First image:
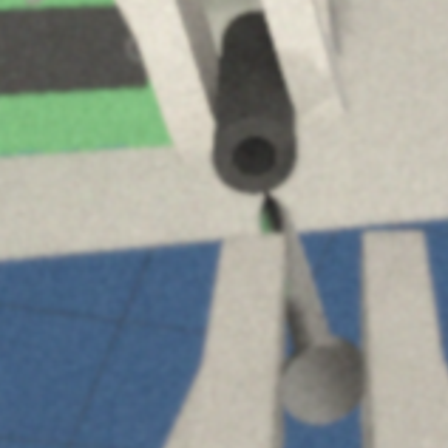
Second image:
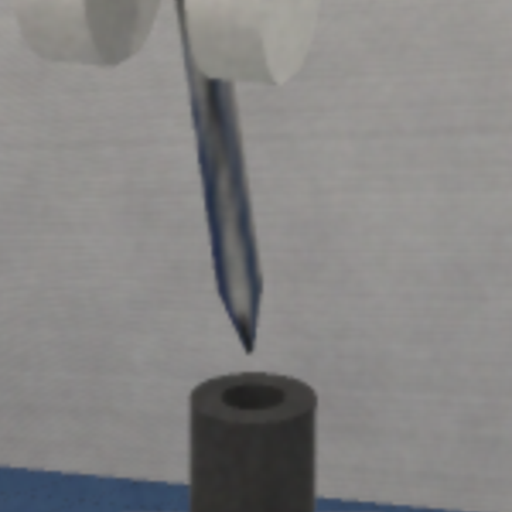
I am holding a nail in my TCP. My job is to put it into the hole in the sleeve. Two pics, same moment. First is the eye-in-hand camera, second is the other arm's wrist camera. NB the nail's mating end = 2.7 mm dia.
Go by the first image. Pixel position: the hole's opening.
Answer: (254,156)
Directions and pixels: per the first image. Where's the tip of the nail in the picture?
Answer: (266,193)
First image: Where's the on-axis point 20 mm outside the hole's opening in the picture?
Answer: (252,290)
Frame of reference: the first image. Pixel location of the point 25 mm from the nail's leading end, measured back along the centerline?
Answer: (321,372)
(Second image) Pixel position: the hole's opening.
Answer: (253,396)
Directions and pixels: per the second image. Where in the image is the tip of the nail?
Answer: (249,352)
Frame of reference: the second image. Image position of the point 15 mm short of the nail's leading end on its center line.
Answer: (213,97)
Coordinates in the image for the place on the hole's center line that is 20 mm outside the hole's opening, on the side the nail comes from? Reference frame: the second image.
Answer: (256,44)
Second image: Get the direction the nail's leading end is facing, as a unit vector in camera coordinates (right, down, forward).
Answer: [0.12, 0.97, 0.19]
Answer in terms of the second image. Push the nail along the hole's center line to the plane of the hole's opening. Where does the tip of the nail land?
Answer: (249,377)
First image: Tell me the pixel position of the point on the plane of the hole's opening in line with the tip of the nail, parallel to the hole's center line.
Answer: (266,184)
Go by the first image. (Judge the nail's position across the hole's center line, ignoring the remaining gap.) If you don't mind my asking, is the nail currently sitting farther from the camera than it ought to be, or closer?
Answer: farther
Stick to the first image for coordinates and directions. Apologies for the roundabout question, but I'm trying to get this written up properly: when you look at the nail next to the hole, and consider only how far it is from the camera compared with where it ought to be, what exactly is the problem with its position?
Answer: It's too far from the camera
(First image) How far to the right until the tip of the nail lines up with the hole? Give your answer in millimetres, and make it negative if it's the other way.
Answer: -1.0
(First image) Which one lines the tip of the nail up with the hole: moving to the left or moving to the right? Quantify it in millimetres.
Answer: Left, 1.0 mm
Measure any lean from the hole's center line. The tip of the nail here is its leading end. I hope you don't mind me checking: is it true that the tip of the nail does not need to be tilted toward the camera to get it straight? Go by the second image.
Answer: Yes
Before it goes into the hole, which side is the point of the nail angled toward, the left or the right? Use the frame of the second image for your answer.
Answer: It's angled toward the right.
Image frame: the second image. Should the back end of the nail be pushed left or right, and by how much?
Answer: Right, 8°
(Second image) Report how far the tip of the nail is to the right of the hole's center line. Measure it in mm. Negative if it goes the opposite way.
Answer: -0.2
